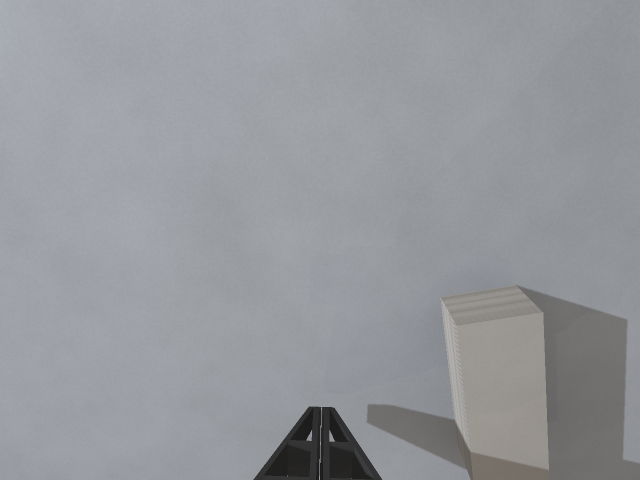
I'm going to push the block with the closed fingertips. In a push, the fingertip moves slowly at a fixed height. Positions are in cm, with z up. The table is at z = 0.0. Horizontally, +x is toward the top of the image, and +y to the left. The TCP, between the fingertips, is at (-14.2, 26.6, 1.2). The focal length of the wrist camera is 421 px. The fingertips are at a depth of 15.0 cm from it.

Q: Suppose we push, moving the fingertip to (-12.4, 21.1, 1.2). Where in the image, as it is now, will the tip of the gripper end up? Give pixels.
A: (482, 375)

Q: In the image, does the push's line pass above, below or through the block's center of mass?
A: Above it

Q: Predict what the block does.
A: It slides, and turns clockwise by about 20° (seen from above).
